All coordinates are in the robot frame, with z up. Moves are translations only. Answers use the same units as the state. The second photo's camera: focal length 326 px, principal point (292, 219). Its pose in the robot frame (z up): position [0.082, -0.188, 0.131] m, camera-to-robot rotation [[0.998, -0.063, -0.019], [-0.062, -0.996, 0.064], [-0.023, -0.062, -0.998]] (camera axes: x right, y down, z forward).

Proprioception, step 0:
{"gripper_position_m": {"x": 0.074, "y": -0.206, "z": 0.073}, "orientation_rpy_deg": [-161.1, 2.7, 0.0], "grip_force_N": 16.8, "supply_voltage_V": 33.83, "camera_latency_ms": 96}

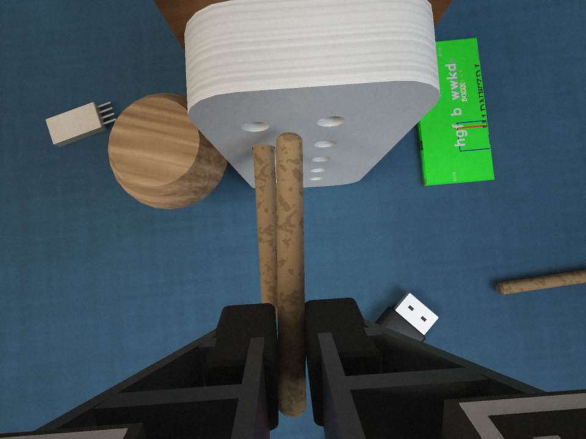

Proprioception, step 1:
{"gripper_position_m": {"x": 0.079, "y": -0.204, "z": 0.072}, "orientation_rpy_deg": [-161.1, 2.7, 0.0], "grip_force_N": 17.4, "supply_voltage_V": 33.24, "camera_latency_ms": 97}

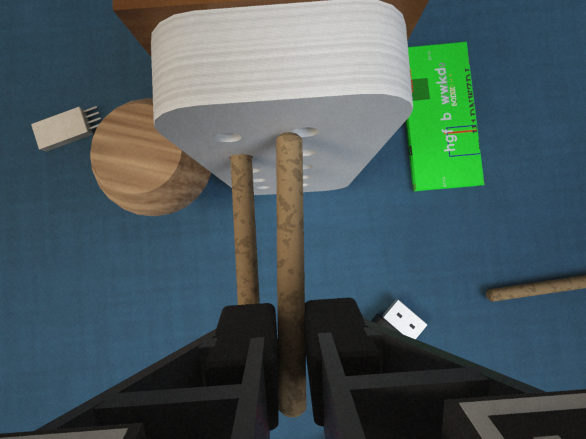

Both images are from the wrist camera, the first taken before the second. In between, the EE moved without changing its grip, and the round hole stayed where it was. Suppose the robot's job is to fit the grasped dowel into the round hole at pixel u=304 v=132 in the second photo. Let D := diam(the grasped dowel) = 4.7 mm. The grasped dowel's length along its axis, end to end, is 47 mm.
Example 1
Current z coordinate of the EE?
0.072 m
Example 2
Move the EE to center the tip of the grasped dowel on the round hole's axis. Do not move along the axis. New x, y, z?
{"x": 0.082, "y": -0.204, "z": 0.072}
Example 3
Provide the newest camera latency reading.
97 ms
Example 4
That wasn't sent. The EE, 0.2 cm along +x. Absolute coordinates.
{"x": 0.081, "y": -0.204, "z": 0.072}
